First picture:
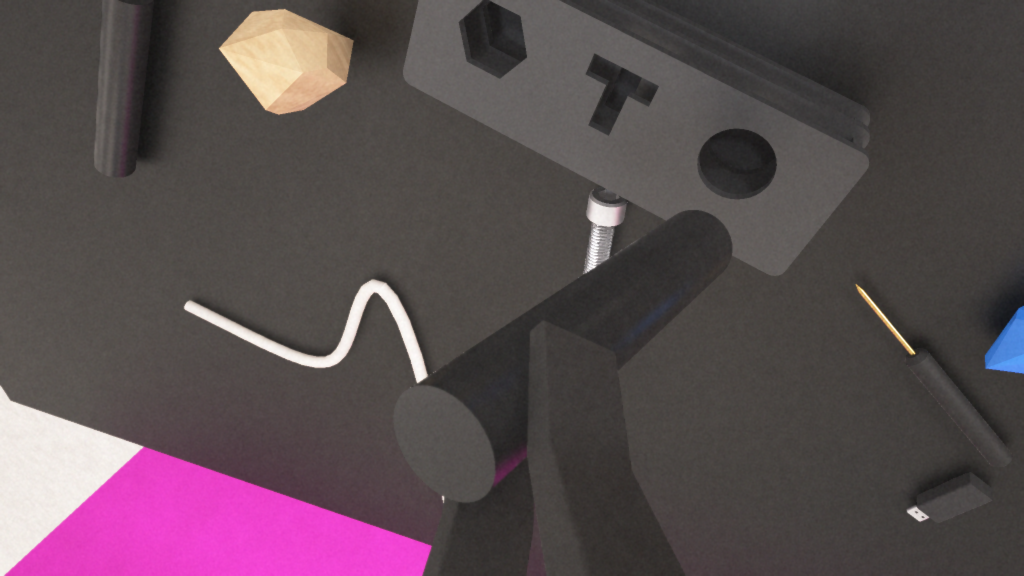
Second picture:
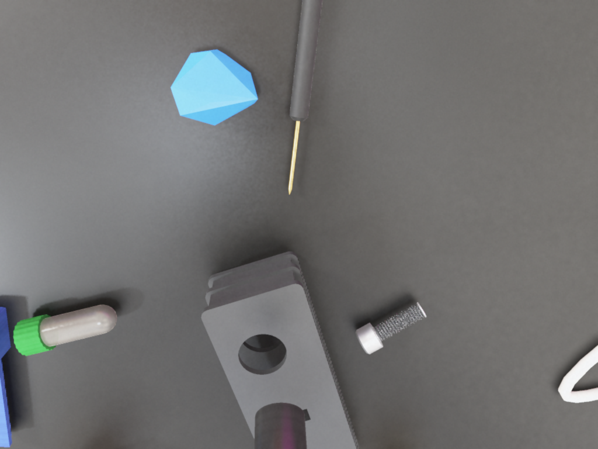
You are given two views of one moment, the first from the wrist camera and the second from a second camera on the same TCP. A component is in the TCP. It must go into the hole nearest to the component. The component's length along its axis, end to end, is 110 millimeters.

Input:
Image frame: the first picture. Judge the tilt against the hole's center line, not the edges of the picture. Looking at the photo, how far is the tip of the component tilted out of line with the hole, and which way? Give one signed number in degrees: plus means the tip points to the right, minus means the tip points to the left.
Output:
13.3°

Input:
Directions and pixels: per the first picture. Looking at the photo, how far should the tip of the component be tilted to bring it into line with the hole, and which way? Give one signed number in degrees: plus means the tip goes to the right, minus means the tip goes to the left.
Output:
-13.3°

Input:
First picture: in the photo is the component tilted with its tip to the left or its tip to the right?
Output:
right

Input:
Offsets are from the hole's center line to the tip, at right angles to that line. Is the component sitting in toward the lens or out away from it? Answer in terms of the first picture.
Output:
out

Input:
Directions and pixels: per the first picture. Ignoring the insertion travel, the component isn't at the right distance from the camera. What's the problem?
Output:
It's too far from the camera.

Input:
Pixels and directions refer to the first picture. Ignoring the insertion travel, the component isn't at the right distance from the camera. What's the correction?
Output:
Bring it closer to the camera.

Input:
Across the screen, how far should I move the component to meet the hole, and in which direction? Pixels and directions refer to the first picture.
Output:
3 mm to the right

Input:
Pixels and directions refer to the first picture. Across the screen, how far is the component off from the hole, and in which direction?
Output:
3 mm to the left

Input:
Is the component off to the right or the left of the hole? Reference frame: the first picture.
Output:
It's off to the left.

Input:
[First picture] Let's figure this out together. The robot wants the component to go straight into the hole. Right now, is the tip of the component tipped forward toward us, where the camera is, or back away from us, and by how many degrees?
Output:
Back away from us, 9.3 degrees.
